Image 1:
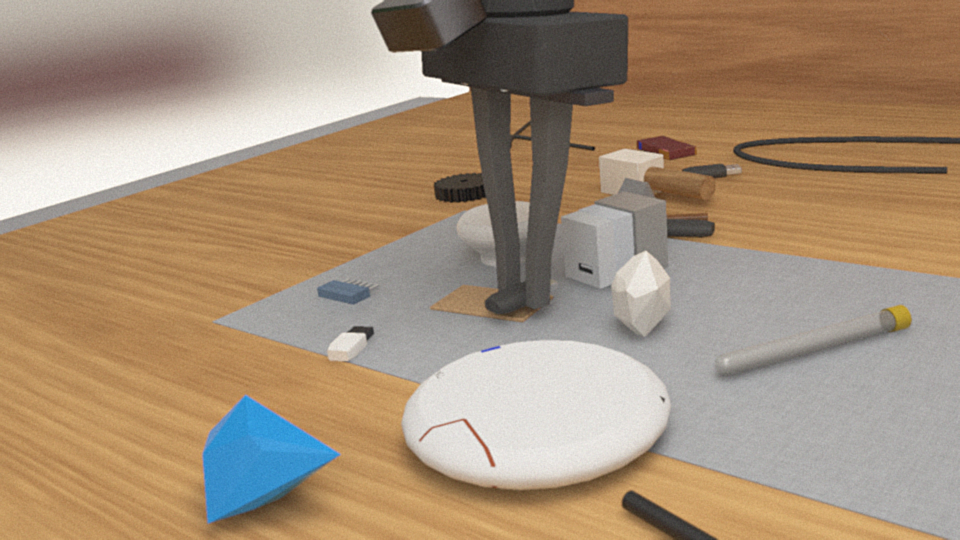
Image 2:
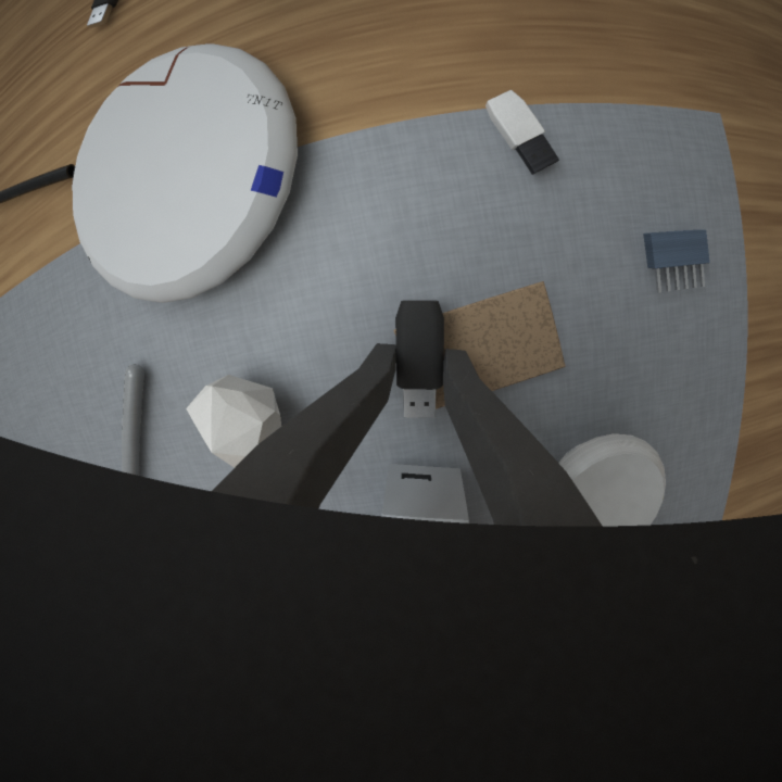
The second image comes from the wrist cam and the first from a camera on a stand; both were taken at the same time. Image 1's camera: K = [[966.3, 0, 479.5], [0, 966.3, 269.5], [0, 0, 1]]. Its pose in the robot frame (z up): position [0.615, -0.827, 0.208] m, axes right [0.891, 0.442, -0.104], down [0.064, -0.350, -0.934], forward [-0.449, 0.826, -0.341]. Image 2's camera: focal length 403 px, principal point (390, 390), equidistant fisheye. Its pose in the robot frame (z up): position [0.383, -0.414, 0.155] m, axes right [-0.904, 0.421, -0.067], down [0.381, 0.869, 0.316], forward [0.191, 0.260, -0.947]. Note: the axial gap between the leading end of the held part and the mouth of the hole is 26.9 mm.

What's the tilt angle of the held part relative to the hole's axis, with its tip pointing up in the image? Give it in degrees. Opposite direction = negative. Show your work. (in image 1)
Tip at (550, 282)
30 mm back along its center line: (511, 298)
If it were straight, that would be at (508, 298)
The difference has a component of 1.6 px down in the image
At about 1.82 px/mm, that's 1.6 / 1.82 = 0.9 mm
Its back end leans asin(0.9 / 30) = 2° that way, so its tip points up in the image
=> +2
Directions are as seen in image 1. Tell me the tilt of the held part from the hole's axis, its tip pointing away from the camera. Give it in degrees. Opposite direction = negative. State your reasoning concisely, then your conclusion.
If it were straight, the held part would be seen about 55° from end-on
It's seen about 51° from end-on
Its back end leans 55 - 51 = 4° toward the camera, so its tip points away from the camera
=> +4
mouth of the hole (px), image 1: (585, 268)
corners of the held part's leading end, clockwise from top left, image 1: (543, 276), (557, 281), (558, 288), (543, 283)
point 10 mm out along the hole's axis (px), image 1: (572, 273)
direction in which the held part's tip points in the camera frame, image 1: [0.77, -0.29, 0.57]
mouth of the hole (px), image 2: (416, 476)
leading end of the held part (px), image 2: (419, 415)
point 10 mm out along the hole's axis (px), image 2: (418, 455)
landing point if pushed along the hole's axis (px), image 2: (414, 476)
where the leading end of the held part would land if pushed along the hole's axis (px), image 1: (586, 269)
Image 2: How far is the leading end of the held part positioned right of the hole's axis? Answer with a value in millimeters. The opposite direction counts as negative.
-1.0
